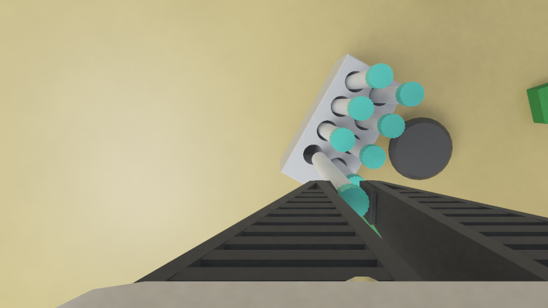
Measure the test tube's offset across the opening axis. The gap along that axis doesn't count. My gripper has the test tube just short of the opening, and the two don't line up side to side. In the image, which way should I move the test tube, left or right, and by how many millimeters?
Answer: Left, 2.5 mm

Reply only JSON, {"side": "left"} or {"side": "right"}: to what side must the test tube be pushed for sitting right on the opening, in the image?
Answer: {"side": "left"}

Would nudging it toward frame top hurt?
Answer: No

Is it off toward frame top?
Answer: No
